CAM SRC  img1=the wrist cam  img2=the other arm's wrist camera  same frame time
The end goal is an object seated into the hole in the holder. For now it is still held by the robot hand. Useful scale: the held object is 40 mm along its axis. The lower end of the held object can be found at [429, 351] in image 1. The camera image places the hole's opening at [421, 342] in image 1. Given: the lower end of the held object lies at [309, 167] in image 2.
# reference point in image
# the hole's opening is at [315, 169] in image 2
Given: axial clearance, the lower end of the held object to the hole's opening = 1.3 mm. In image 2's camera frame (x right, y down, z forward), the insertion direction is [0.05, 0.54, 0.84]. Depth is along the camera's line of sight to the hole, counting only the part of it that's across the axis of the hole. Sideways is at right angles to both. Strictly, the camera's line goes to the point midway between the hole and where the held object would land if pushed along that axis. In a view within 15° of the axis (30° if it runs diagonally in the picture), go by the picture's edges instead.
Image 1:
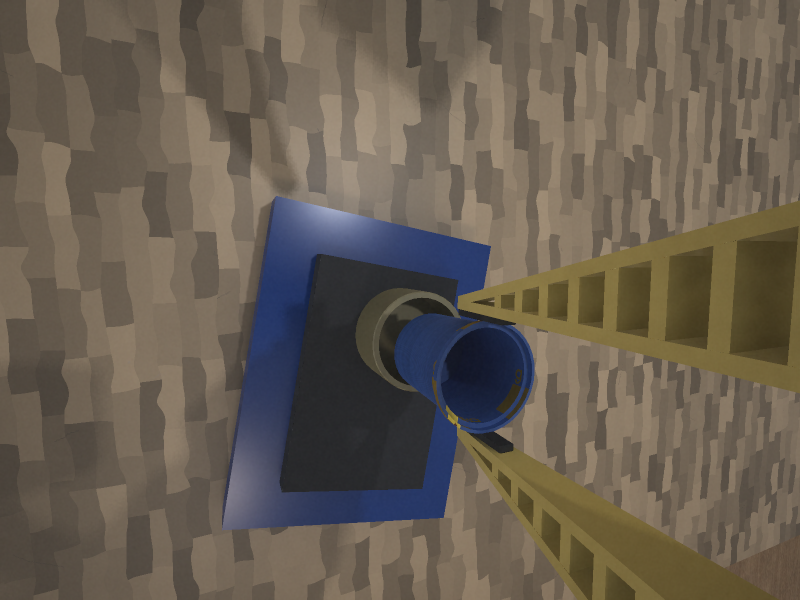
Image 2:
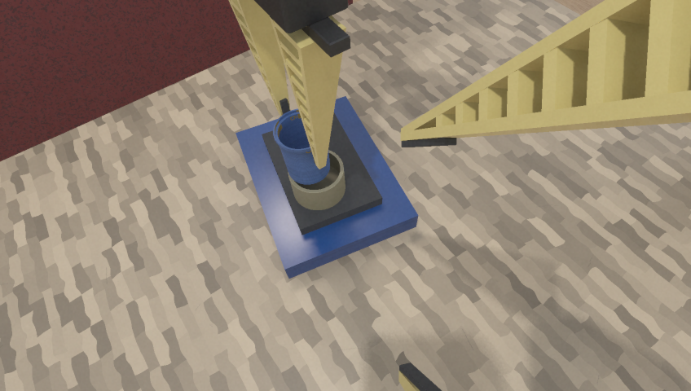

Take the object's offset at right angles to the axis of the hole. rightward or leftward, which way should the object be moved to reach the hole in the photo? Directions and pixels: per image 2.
rightward
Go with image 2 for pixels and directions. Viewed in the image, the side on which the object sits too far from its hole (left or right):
Left
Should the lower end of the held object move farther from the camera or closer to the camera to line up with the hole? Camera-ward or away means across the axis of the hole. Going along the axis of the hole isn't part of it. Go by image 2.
closer
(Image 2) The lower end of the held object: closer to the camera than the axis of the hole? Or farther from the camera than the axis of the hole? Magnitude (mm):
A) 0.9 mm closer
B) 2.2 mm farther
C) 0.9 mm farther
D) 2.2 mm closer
B
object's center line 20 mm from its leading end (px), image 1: [455, 362]
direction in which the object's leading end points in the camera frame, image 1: [-0.37, -0.09, 0.92]
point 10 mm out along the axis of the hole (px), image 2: [314, 160]
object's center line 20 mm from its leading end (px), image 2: [305, 149]
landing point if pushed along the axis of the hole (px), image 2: [309, 168]
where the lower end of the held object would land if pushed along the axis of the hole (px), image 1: [428, 350]
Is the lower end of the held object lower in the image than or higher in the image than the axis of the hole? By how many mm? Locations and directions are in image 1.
1.9 mm lower
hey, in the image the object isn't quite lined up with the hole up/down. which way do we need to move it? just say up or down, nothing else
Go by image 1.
up
